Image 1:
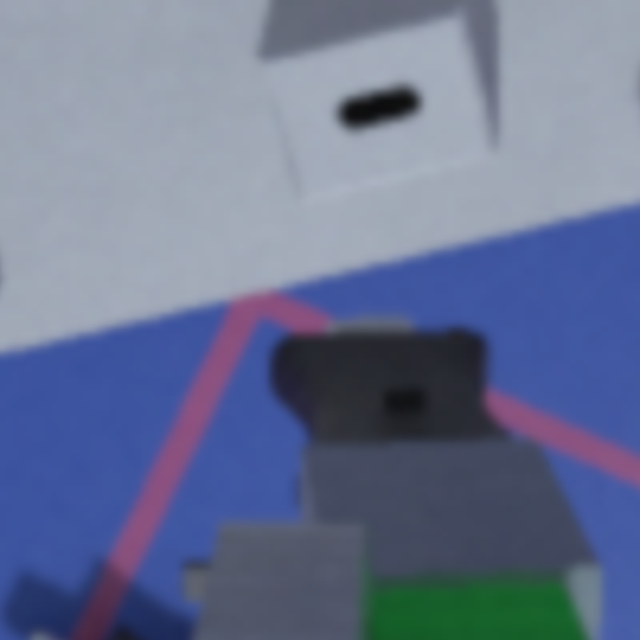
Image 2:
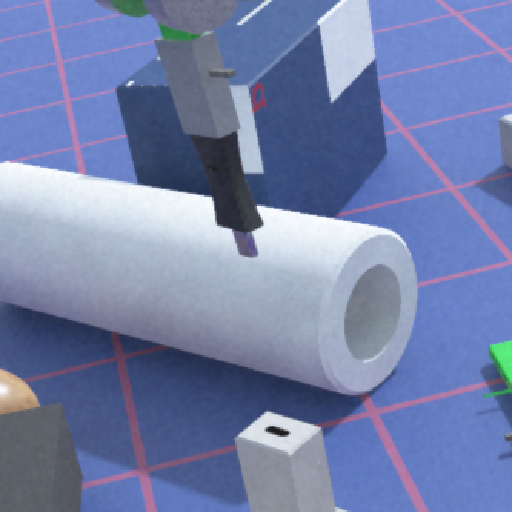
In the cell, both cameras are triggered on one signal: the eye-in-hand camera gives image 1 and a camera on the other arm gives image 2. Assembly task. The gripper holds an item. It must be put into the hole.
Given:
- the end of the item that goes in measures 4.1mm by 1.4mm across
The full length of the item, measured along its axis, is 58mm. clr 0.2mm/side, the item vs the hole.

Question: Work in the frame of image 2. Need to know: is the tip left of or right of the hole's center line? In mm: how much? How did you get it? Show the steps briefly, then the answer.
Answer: Tip at (249,254), hole at (277,431)
Gap along the axis ≈ 29.9 mm
Pushed straight in, it lands at (282,426)
Its miss has a component of 5.9 px right
Scale that way ≈ 6.49 px/mm
Offset = 5.9 / 6.49 = 0.9 mm
So: right, 0.9 mm
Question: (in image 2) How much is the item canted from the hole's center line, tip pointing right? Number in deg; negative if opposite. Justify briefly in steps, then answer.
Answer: Tip at (249,254)
30 mm back along its center line: (188,50)
If it were straight, that would be at (209,51)
The difference has a component of 20.7 px left
At about 7.57 px/mm, that's 20.7 / 7.57 = 2.7 mm
Its back end leans asin(2.7 / 30) = 5° that way, so its tip points right
So: 5
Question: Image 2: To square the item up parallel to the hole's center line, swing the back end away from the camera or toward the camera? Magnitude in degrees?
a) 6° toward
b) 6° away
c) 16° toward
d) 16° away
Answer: a
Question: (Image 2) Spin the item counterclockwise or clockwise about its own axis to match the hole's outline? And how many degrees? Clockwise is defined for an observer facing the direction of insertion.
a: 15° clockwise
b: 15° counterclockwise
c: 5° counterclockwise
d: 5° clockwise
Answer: b
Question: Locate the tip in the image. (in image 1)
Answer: (368,332)
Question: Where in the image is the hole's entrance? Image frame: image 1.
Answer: (378,107)
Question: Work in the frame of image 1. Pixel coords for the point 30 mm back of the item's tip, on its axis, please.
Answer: (457,601)
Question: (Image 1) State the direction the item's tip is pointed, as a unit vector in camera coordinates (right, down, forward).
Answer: [-0.15, -0.39, 0.91]
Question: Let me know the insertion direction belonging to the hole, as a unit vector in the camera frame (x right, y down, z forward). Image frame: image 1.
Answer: [-0.01, -0.42, 0.91]
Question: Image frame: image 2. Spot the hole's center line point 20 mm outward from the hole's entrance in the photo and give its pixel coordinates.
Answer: (255,319)
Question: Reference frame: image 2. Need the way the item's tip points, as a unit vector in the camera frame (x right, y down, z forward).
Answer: [0.26, 0.87, 0.43]
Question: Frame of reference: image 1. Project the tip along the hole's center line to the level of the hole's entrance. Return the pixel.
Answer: (386,132)
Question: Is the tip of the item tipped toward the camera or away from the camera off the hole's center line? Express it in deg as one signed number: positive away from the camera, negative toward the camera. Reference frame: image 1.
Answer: 2
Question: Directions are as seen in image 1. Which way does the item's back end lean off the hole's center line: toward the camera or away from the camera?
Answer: toward
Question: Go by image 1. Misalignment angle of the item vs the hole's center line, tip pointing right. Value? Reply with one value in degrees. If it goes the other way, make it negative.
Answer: -8
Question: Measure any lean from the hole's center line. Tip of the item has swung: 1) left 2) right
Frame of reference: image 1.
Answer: 1
